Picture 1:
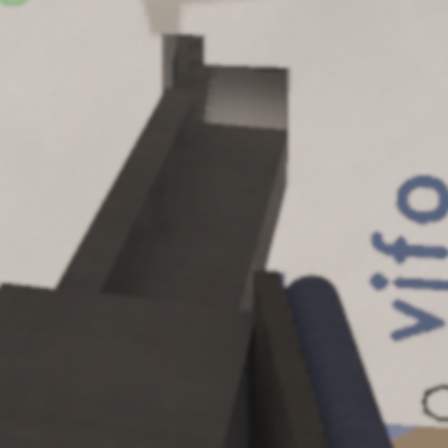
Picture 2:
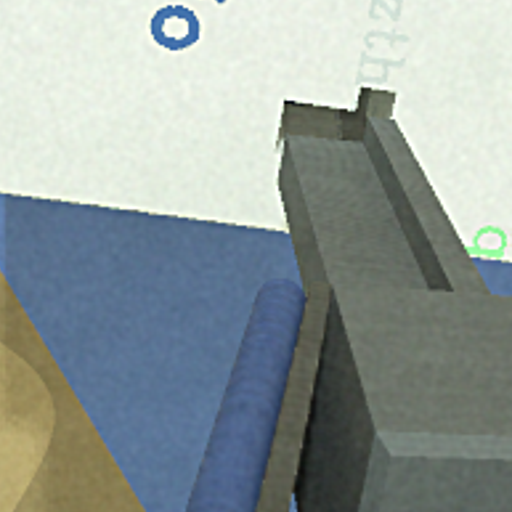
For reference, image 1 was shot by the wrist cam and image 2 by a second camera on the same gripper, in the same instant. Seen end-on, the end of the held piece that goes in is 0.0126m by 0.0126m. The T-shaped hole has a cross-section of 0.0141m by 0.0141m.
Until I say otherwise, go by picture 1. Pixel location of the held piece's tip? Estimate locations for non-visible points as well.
[226, 149]

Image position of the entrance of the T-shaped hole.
[224, 96]

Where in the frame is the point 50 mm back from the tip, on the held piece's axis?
[118, 432]

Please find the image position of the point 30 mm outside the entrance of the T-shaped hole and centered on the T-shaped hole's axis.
[213, 213]

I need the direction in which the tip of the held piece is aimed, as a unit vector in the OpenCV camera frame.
[0.24, -0.19, 0.95]

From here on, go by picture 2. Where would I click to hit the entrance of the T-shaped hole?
[333, 134]

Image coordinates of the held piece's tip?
[333, 161]

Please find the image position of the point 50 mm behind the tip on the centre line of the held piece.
[424, 405]

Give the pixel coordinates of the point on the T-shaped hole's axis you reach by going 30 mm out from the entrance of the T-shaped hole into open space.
[342, 236]

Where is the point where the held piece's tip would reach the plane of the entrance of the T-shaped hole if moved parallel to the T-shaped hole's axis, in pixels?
[330, 125]

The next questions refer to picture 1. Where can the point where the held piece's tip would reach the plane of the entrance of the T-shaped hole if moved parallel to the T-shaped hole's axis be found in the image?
[230, 107]

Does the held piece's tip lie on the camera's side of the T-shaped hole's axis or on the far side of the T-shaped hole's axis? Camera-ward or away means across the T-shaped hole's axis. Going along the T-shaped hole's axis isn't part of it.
far side

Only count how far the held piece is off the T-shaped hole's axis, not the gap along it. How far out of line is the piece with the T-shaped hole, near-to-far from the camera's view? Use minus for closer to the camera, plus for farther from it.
+1.1 mm

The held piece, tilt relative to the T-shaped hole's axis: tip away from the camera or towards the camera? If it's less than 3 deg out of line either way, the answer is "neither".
neither

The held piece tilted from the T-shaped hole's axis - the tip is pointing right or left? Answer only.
right

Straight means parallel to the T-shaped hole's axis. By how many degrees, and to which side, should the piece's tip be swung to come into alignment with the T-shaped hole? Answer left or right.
6 degrees, left

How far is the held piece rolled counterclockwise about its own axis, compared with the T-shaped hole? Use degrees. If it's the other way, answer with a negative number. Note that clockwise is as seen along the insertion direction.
0

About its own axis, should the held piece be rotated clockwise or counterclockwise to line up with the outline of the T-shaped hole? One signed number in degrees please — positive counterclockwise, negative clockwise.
0

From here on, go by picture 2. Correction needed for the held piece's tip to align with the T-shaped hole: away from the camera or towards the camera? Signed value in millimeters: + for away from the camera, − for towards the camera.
1.3

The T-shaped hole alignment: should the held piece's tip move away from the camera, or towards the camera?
away
